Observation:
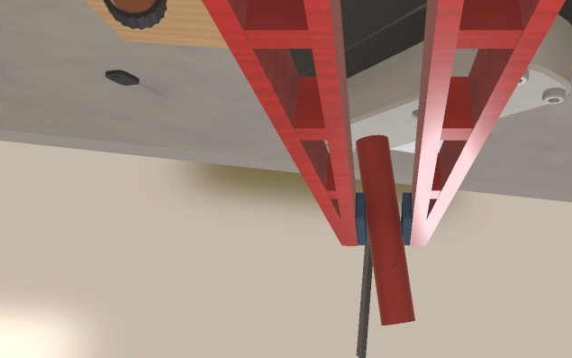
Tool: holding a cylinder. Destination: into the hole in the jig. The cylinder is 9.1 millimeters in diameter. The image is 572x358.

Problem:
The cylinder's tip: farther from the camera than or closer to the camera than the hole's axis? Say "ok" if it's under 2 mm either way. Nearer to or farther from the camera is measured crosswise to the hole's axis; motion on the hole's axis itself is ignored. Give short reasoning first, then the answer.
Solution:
Tip at (371, 140), hole at (428, 115)
Gap along the axis ≈ 10.8 mm
Pushed straight in, it lands at (374, 102)
Its miss has a component of 8.7 px closer to the camera
Scale that way ≈ 1.31 px/mm
Offset = 8.7 / 1.31 = 6.6 mm
Answer: Closer

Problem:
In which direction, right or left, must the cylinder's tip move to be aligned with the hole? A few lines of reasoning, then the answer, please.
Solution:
Tip at (371, 140), hole at (428, 115)
Gap along the axis ≈ 10.8 mm
Pushed straight in, it lands at (374, 102)
Its miss has a component of 54.2 px left
Scale that way ≈ 3.55 px/mm
Offset = 54.2 / 3.55 = 15.3 mm
Answer: Right

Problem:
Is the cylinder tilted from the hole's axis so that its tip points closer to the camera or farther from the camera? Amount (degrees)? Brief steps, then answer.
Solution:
If it were straight, the cylinder would be seen about 73° from end-on
It's seen about 72° from end-on
Its tail end leans 73 - 72 = 1° closer to the camera, so its tip points farther from the camera
Answer: 1 degree farther

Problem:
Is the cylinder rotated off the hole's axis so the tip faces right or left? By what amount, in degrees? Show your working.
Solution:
Tip at (371, 140)
30 mm back along its center line: (387, 248)
If it were straight, that would be at (363, 249)
The difference has a component of 24.0 px right
At about 3.74 px/mm, that's 24.0 / 3.74 = 6.4 mm
Its tail end leans asin(6.4 / 30) = 12° that way, so its tip points left
Answer: 12 degrees left
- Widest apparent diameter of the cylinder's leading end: 33 px
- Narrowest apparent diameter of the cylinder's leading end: 10 px
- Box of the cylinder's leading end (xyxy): [355, 135, 388, 146]
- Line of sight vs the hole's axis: 70 degrees
